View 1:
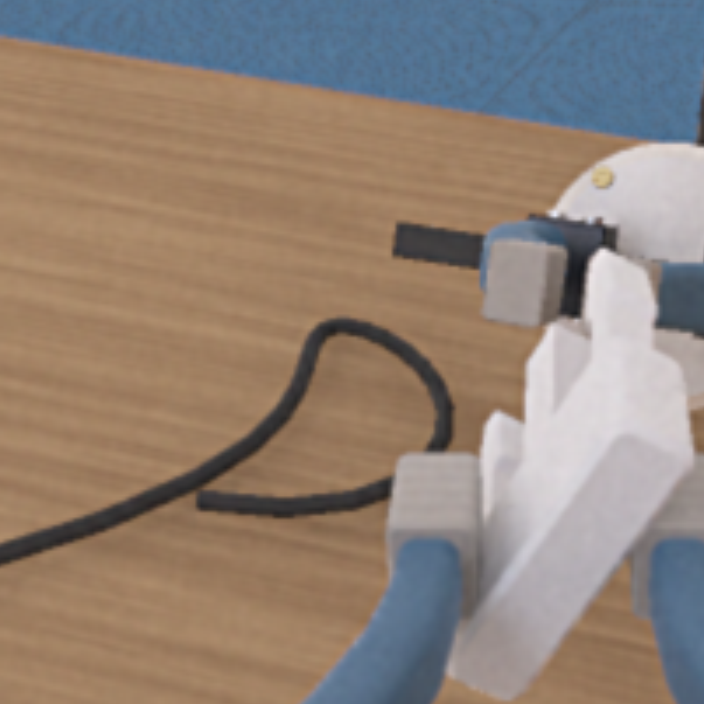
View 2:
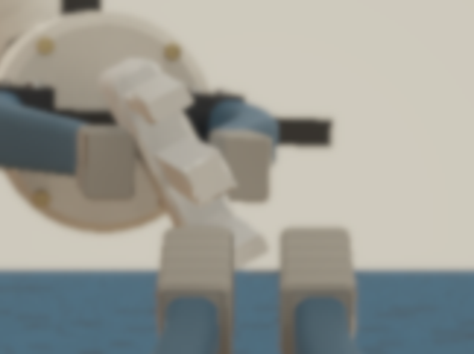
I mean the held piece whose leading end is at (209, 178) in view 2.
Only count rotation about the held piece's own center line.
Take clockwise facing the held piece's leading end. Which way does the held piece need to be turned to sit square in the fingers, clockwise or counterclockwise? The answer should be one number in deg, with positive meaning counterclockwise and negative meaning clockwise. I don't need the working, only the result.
-30

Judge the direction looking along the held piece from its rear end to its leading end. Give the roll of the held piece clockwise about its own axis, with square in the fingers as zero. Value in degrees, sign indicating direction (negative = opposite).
30

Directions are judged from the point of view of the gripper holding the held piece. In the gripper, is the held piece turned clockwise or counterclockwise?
clockwise
